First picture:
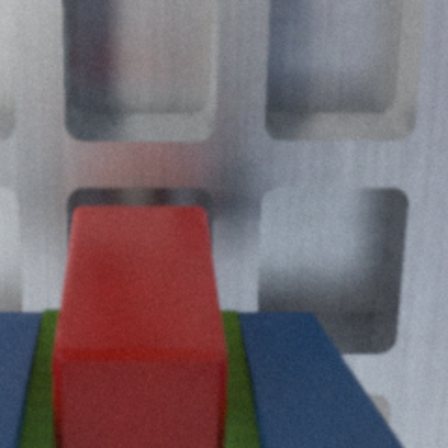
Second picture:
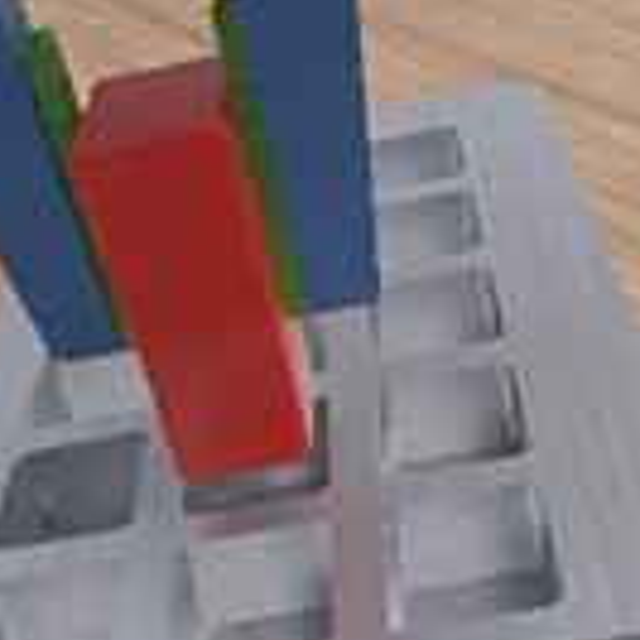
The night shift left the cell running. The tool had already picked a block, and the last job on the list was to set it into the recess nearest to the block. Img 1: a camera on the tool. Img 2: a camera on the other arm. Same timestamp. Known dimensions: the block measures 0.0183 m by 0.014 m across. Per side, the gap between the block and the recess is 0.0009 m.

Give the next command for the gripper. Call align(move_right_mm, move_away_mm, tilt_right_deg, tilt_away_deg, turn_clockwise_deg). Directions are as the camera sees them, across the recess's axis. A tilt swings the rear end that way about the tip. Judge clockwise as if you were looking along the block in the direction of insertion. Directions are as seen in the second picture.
align(0.0, 0.1, 0, 0, 0)
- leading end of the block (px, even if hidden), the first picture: (140, 283)
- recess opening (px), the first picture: (140, 273)
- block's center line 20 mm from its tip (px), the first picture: (140, 372)
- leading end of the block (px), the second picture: (250, 430)
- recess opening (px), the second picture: (257, 453)
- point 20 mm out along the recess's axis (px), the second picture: (204, 274)
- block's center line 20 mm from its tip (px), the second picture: (197, 247)
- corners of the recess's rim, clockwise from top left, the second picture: (192, 420), (327, 394), (330, 490), (180, 518)
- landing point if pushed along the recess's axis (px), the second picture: (257, 453)
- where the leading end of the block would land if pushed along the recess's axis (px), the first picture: (140, 272)
